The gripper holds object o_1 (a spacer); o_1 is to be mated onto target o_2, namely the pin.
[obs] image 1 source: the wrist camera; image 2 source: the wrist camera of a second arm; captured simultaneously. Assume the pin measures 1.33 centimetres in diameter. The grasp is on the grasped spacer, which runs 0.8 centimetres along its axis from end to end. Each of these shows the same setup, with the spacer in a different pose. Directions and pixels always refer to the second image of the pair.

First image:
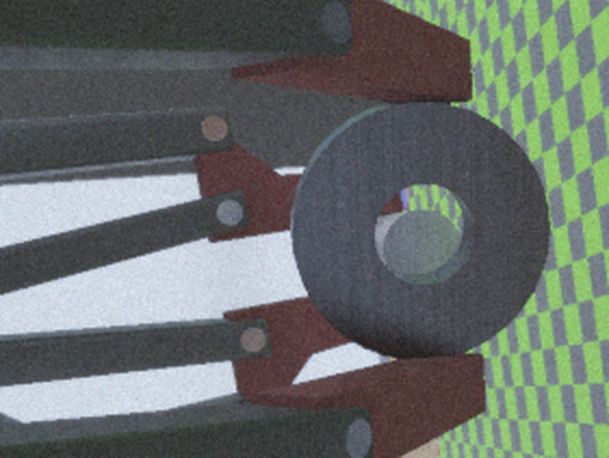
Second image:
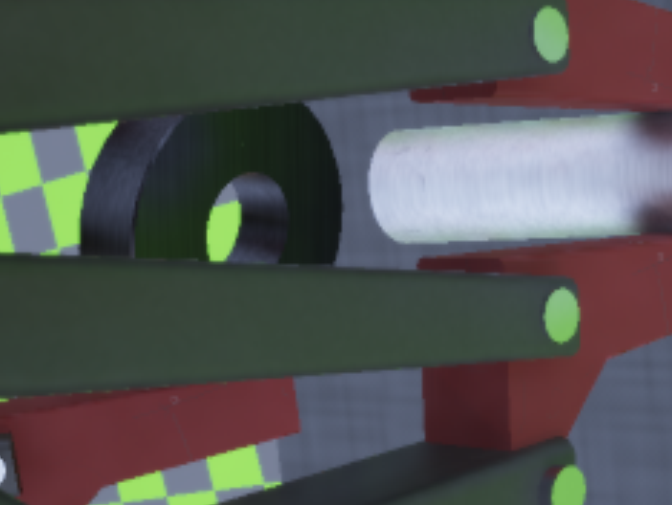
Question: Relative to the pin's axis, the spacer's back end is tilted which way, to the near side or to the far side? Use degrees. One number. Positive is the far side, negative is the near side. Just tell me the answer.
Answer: -0.8

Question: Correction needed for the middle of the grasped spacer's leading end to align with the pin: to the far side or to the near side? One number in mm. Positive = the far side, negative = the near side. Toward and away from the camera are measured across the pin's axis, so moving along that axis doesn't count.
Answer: 3.7

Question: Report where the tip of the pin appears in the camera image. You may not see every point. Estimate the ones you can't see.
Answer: x=404, y=186

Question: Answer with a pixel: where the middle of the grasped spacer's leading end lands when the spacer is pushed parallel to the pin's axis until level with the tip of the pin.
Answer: x=387, y=223

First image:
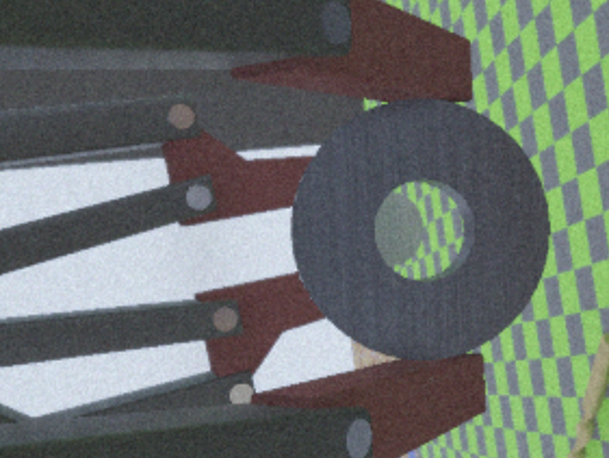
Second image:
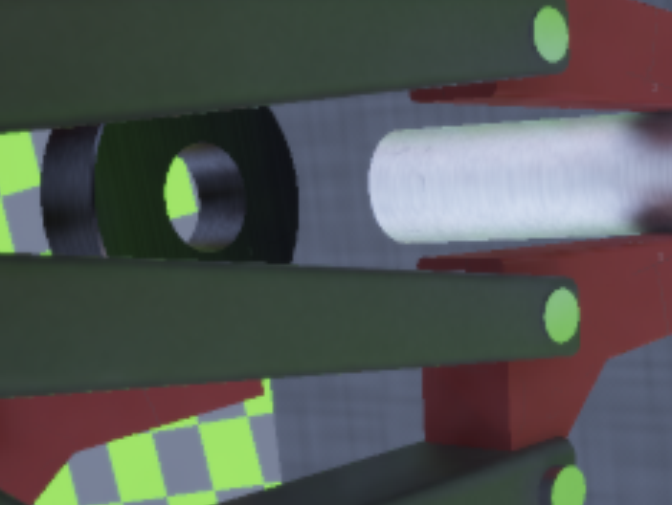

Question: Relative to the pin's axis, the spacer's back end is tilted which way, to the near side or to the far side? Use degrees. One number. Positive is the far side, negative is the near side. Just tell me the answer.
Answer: -1.6

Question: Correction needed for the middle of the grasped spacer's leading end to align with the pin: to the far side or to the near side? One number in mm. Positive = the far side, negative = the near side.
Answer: 0.3

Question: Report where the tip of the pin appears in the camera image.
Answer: x=404, y=186

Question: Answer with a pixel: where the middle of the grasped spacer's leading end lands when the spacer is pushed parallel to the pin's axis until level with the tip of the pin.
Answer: x=403, y=186

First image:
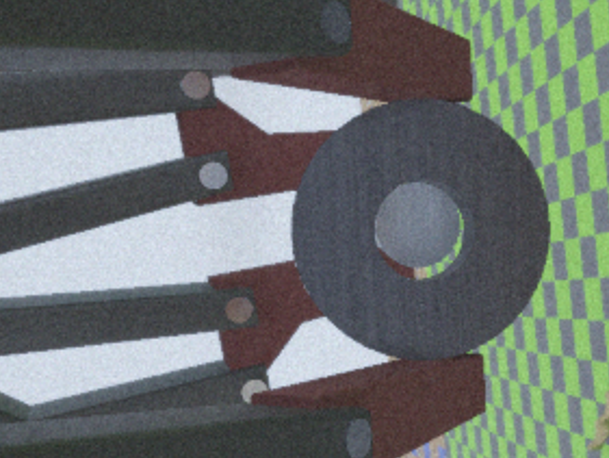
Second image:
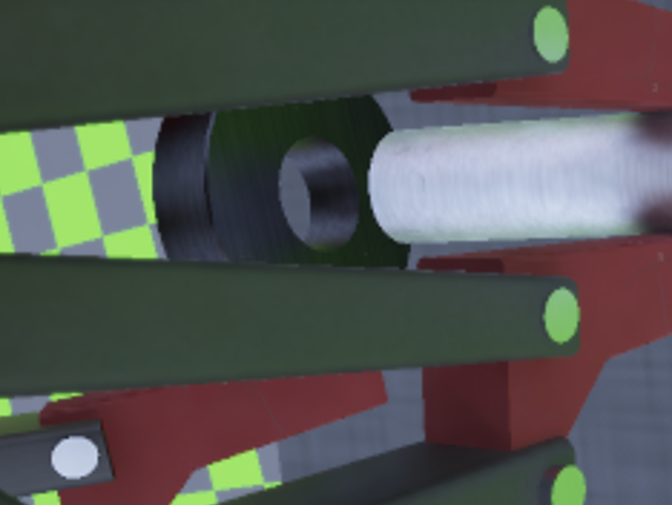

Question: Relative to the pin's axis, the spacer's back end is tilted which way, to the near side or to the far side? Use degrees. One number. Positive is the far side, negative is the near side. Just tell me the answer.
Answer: 0.9

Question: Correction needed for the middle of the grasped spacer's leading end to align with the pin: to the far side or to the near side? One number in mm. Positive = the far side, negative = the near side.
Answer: 2.0

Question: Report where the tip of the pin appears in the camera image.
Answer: x=404, y=186

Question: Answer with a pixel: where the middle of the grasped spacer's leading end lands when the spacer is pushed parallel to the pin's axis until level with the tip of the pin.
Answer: x=394, y=190

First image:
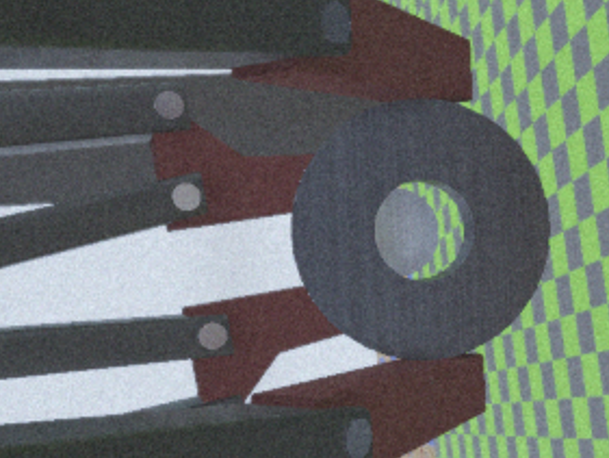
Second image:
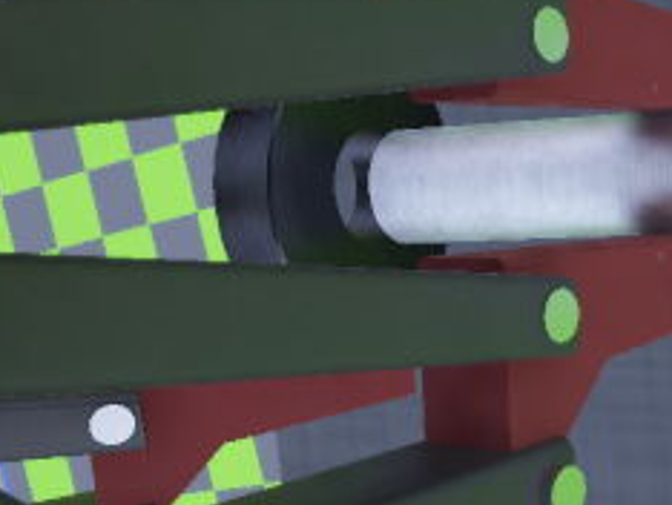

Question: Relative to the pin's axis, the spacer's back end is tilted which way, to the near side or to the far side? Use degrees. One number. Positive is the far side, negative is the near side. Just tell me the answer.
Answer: -0.1

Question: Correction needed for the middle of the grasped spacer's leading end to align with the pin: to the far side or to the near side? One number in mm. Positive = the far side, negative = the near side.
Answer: -2.2

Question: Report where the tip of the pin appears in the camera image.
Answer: x=404, y=186

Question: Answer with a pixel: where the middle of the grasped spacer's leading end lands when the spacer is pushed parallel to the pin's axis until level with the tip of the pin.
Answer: x=415, y=183
